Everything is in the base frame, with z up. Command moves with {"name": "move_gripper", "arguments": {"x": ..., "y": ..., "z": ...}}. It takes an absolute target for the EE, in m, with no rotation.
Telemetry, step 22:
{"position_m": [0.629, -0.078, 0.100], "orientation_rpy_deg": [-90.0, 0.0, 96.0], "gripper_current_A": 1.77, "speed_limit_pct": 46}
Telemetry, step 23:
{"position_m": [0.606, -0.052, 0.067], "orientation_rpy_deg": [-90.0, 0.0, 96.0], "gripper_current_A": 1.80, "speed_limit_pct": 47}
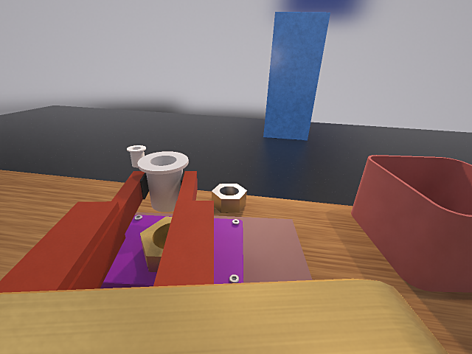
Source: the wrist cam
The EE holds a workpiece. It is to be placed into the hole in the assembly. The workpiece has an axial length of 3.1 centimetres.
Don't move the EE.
{"name": "move_gripper", "arguments": {"x": 0.606, "y": -0.052, "z": 0.067}}
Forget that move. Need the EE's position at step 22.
[0.629, -0.078, 0.100]
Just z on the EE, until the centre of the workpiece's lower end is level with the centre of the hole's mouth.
{"name": "move_gripper", "arguments": {"x": 0.606, "y": -0.052, "z": 0.053}}
